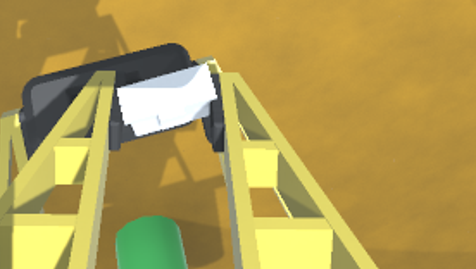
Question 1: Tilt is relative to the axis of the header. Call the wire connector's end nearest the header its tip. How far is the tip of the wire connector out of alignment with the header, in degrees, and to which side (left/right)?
2 degrees, right
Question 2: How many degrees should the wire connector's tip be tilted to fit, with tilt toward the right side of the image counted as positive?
-2°
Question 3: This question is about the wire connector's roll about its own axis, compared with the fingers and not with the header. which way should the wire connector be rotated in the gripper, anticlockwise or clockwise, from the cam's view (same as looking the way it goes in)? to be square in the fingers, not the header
clockwise
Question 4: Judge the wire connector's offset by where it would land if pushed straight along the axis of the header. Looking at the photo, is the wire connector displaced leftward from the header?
No
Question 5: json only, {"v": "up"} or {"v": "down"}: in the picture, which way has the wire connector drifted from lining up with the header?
{"v": "down"}
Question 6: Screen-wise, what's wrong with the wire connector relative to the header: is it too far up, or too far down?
It's too far down on the screen.
